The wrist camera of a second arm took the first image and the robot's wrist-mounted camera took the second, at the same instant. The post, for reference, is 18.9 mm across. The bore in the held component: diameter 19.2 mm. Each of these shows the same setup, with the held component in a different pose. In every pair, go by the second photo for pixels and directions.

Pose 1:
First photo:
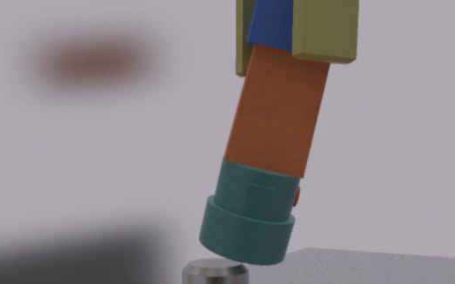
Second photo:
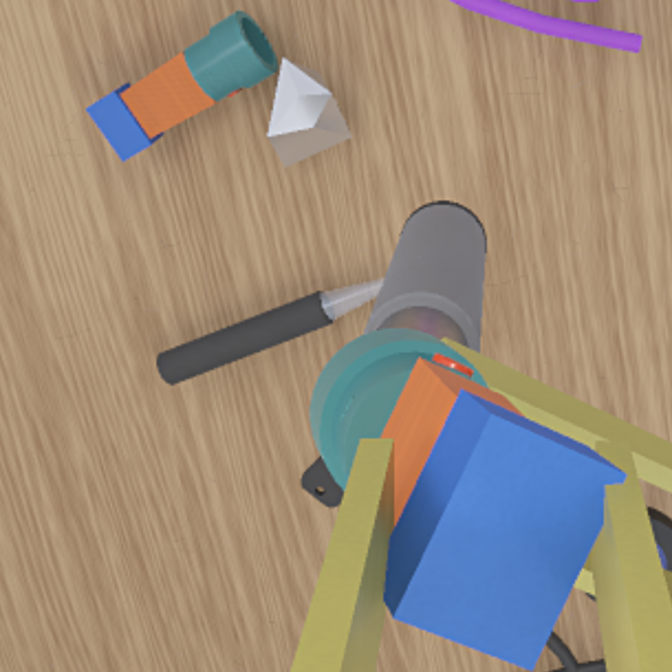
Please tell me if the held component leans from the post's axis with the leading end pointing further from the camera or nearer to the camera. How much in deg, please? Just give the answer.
Further, 10°
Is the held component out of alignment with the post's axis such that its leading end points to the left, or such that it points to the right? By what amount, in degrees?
Left, 13°
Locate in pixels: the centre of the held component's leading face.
[394, 410]
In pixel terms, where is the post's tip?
[398, 455]
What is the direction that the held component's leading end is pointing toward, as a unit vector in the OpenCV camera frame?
[-0.28, -0.16, 0.95]

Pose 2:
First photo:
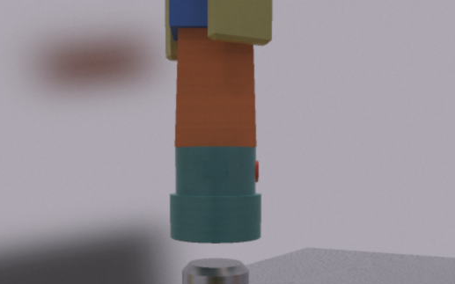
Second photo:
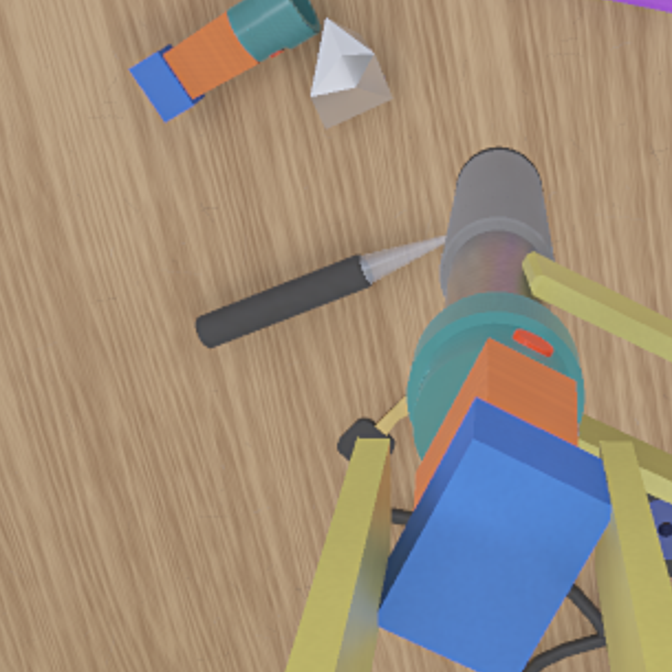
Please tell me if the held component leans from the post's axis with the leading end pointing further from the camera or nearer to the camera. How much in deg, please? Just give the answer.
0°
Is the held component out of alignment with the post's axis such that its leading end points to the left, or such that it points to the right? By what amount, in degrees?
0°
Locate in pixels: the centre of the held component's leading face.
[496, 372]
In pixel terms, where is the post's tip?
[496, 359]
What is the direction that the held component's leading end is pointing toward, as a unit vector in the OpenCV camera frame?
[-0.03, -0.27, 0.96]

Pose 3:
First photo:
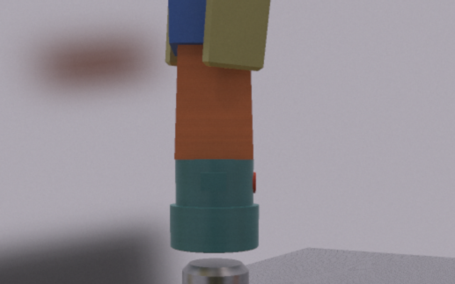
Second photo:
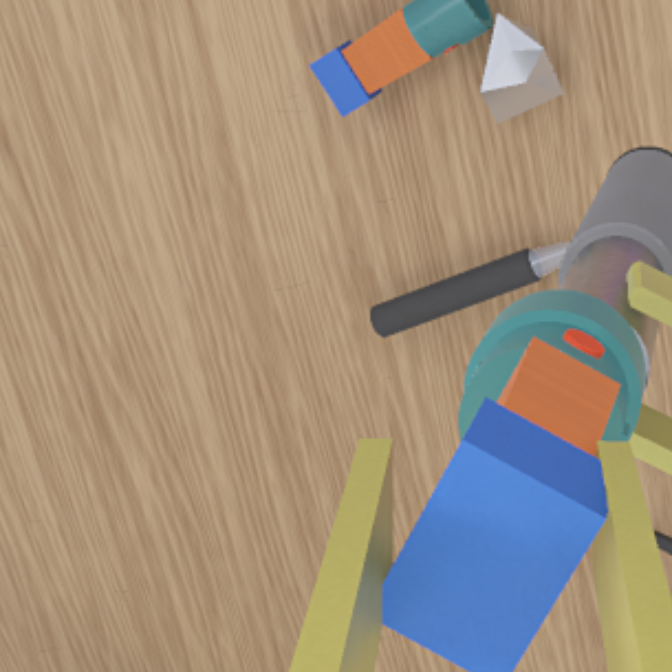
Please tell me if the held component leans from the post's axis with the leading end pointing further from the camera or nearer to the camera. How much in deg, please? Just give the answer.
0°
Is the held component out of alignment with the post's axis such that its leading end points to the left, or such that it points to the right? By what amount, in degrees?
0°
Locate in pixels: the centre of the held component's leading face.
[561, 370]
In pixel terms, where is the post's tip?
[586, 371]
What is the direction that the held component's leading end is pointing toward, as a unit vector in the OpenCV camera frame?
[0.14, -0.28, 0.95]
